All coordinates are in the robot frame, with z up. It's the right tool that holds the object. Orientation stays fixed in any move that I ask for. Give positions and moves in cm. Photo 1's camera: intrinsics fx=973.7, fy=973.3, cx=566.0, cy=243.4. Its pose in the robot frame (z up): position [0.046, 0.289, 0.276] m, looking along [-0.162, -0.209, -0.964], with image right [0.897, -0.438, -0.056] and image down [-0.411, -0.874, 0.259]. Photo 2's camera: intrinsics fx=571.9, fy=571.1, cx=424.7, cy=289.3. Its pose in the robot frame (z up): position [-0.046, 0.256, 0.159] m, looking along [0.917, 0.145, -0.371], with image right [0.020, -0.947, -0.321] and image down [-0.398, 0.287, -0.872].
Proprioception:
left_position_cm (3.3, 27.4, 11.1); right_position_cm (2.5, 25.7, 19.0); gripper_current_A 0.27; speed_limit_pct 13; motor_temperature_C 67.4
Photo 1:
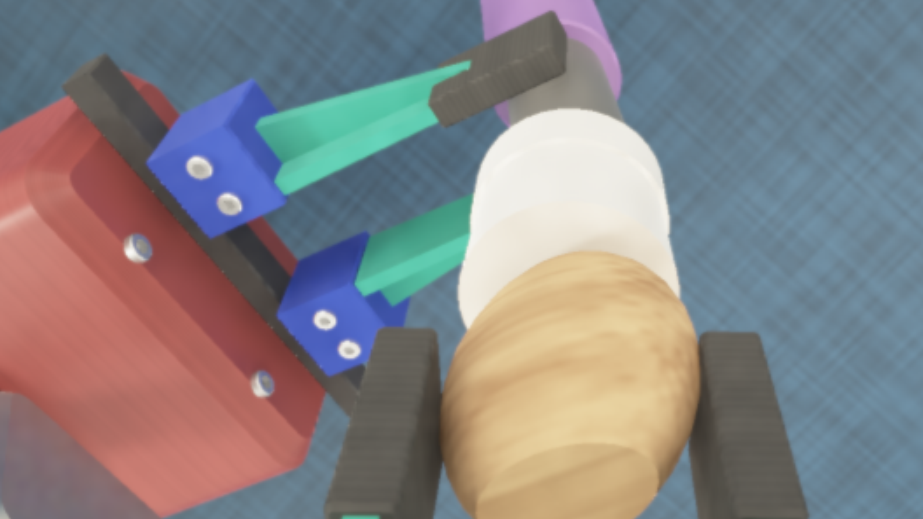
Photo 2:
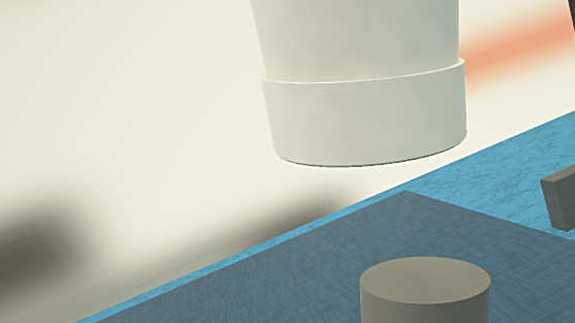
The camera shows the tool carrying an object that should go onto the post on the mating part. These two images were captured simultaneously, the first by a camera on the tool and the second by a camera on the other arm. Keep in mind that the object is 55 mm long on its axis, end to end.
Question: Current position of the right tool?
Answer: (2.5, 25.7, 19.0)
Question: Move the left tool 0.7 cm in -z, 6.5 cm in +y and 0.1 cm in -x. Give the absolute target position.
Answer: (3.2, 33.9, 10.4)
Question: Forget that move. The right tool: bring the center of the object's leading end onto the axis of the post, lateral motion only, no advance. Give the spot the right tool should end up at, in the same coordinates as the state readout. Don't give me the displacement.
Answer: (2.5, 25.0, 18.8)
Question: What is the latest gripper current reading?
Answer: 0.27 A
